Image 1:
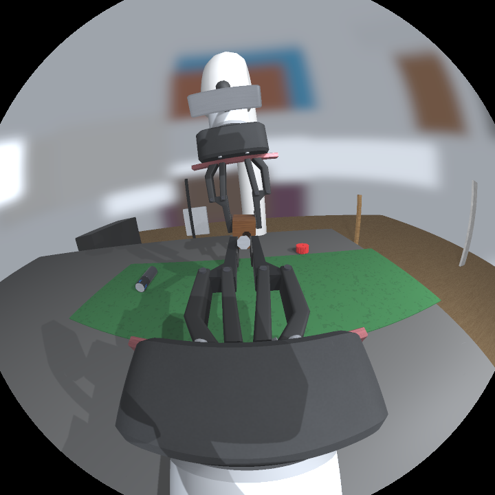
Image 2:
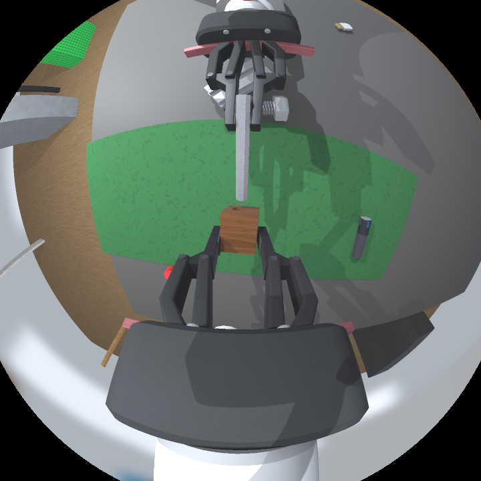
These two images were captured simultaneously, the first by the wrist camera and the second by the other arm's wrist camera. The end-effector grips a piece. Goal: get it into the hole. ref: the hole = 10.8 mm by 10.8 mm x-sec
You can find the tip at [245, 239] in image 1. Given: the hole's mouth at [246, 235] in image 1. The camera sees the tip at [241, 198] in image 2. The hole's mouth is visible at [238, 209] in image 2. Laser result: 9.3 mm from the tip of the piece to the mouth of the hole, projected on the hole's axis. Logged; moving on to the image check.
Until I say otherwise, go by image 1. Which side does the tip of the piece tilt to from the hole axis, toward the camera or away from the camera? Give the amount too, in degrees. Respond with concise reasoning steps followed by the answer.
If it were straight, the piece would be seen about 23° from end-on
It's seen about 2° from end-on
Its back end leans 23 - 2 = 21° toward the camera, so its tip points away from the camera
=> Away, 21 deg
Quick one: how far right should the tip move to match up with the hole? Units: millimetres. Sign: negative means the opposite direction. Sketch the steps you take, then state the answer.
Tip at [245, 239], hole at [246, 235]
Gap along the axis ≈ 9.3 mm
Pushed straight in, it lands at [245, 236]
Its miss has a component of 1.7 px left
Scale that way ≈ 0.8 px/mm
Offset = 1.7 / 0.8 = 2.1 mm
=> 2.1
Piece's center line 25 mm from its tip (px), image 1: [244, 240]
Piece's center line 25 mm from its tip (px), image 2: [242, 170]
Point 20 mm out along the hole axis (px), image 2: [239, 185]
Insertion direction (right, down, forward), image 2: [-0.05, 0.93, 0.37]
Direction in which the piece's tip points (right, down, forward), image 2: [-0.01, 0.73, 0.68]
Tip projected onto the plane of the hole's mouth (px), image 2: [241, 209]
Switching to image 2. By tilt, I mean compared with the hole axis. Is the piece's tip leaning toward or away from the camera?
It's leaning away from the camera.
